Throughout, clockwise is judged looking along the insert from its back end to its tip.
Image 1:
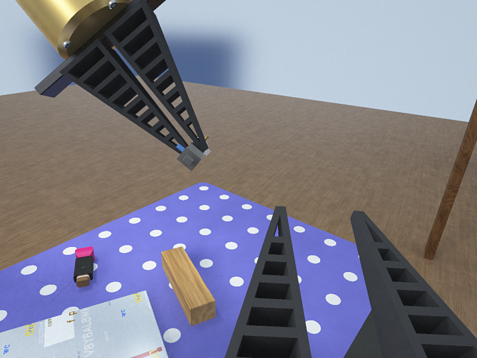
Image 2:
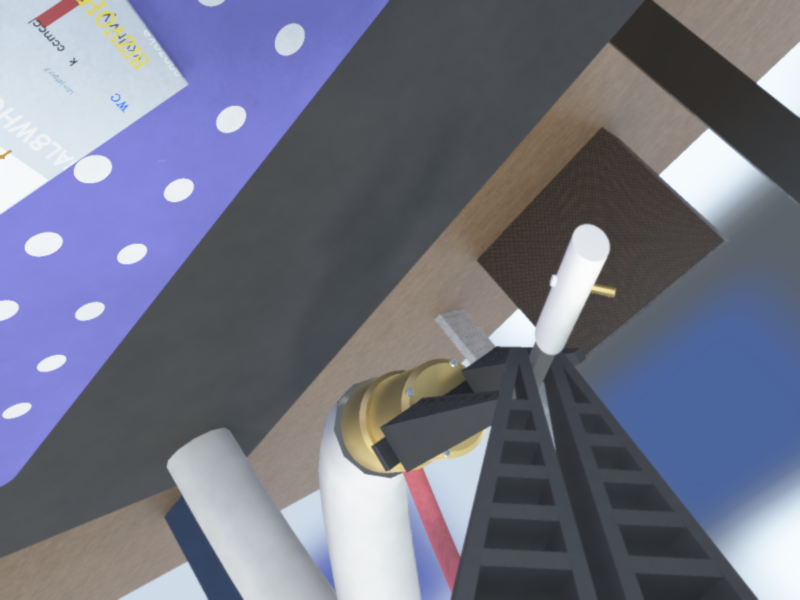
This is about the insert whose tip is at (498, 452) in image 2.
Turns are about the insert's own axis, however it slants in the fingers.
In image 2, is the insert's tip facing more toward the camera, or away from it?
Away
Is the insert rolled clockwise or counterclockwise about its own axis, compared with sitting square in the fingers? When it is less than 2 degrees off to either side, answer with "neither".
Clockwise
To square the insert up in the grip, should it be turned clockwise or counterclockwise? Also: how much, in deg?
11 degrees counterclockwise
